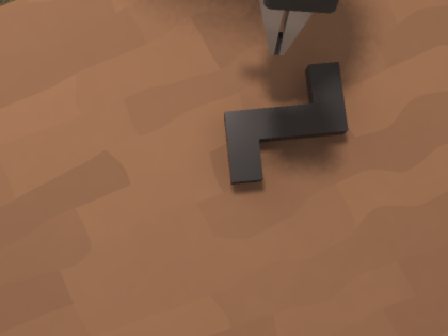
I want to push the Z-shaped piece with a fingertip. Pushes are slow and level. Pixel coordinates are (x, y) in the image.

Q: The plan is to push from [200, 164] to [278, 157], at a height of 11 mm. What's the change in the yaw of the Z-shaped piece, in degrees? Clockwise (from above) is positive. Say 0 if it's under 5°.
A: -17

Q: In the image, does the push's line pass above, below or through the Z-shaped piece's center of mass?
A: Below it

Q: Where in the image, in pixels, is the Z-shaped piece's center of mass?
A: [284, 123]

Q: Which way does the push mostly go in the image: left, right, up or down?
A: right
